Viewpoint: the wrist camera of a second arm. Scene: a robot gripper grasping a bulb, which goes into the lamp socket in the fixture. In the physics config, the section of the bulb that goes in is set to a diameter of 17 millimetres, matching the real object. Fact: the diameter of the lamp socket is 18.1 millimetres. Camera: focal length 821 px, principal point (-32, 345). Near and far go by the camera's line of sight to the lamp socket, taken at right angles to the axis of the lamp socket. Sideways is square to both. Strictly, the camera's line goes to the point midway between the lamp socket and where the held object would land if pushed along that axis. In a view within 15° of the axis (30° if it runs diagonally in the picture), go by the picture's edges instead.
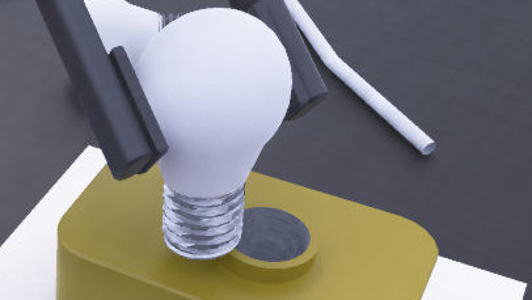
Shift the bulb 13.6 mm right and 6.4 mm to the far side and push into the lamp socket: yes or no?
No. Swing the bulb's rear end 6° right, pivoting on its bottom. Then make that move, and push it straight in.
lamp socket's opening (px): (267, 233)
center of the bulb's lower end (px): (201, 237)
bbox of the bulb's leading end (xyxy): [165, 215, 237, 259]
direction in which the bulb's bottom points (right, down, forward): [0.16, 0.69, 0.71]
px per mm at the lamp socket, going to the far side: 3.0
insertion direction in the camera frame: [0.06, 0.65, 0.76]
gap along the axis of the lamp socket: 1.0 mm
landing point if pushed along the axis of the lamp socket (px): (200, 240)
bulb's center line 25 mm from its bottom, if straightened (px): (220, 142)
